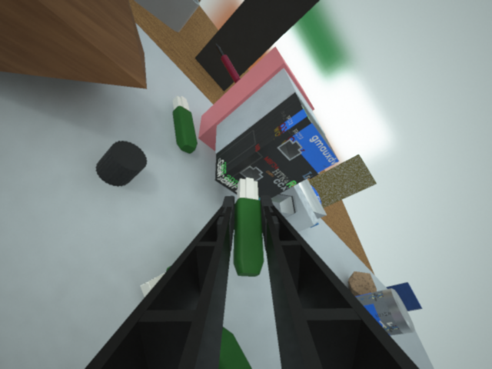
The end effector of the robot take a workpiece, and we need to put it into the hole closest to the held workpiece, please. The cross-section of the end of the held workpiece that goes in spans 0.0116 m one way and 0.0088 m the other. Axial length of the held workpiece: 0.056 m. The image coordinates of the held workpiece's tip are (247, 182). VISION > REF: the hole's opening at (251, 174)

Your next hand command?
Swing the workpiece's tail end 4° to the right and 7° toward the viewer, pivoting on its tip. Twist it 32° clockwise, as seen from its tail end. Shift the workpiece 0.33 cm to the right and 0.23 cm toward the viewer. Then push it straight in.
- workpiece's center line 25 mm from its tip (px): (247, 217)
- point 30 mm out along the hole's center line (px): (256, 212)
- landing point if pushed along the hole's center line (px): (246, 177)
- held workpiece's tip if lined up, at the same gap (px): (252, 179)
